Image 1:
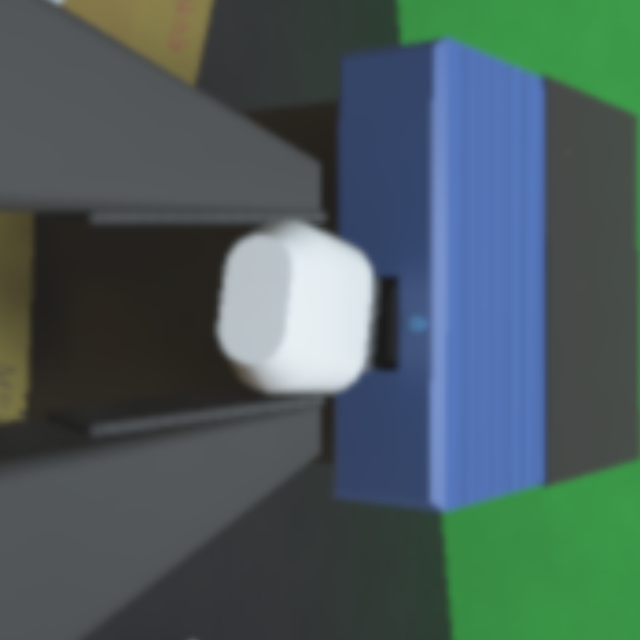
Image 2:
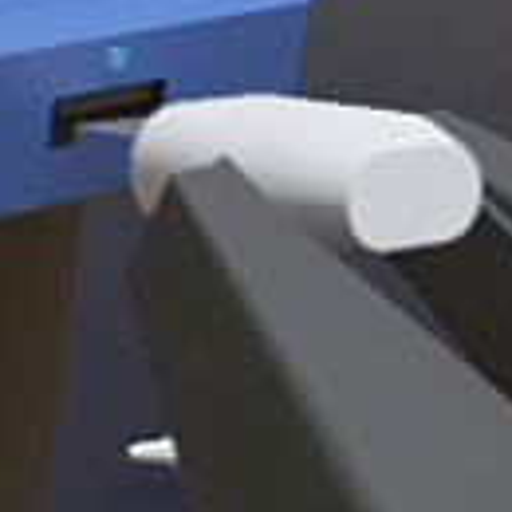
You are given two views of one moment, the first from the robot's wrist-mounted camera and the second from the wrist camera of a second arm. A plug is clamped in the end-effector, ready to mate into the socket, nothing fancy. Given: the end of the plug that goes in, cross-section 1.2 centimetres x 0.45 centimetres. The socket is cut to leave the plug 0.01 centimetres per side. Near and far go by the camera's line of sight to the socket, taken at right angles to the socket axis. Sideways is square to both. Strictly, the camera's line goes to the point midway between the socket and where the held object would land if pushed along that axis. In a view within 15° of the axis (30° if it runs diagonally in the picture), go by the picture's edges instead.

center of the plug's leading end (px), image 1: [358, 323]
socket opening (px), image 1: [383, 323]
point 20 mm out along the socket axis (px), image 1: [288, 323]
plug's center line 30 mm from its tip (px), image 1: [276, 304]
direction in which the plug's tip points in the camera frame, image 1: [0.26, 0.17, 0.95]
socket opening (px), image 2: [108, 113]
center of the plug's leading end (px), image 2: [133, 145]
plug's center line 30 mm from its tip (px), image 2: [363, 186]
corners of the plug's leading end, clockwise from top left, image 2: [73, 125], [191, 112], [192, 165], [74, 178]
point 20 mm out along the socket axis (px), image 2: [260, 211]
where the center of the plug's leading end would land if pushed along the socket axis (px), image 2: [107, 128]
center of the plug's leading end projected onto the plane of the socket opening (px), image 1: [375, 323]

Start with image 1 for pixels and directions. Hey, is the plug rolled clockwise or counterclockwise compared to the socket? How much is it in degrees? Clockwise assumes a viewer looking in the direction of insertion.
clockwise, 3 deg

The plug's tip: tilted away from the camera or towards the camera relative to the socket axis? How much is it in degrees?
away, 18 deg

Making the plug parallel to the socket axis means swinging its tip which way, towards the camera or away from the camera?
towards

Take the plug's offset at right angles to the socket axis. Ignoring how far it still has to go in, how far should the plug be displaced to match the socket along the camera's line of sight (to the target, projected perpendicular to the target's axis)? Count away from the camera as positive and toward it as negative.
-1.4 mm

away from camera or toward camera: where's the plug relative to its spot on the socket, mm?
away from camera, 1.4 mm

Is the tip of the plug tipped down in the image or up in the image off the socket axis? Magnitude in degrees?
down, 4 deg

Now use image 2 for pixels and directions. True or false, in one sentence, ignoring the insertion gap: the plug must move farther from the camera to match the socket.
False, it must not move farther from the camera.
